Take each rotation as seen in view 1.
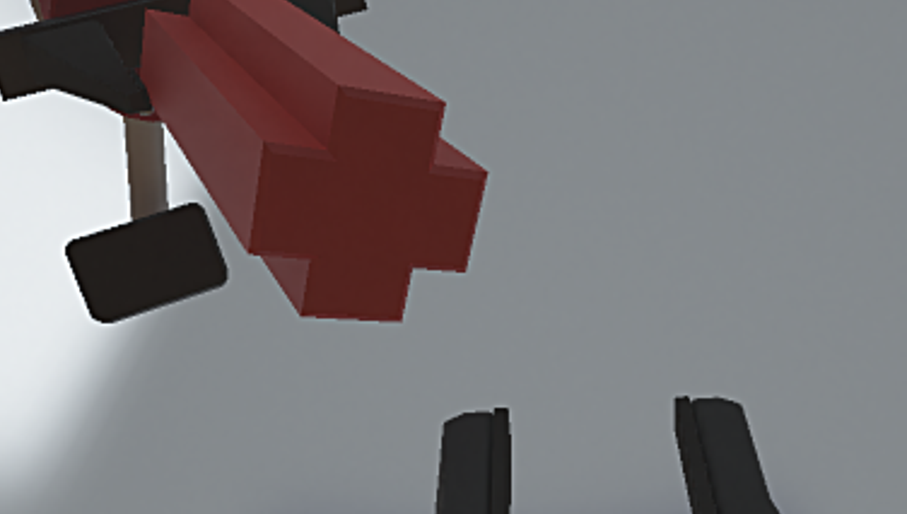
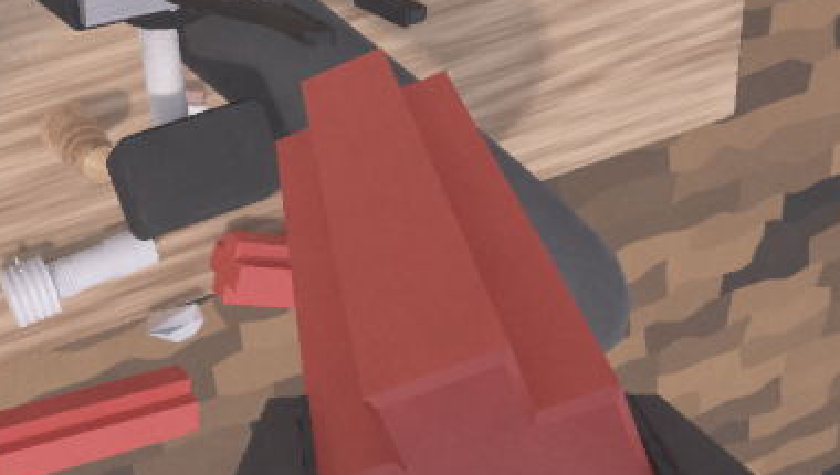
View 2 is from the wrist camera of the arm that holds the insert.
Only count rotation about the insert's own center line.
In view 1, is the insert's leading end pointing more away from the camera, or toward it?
toward
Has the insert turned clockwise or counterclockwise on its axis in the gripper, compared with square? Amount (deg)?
23 degrees clockwise
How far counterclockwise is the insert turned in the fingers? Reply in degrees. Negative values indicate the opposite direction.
-23
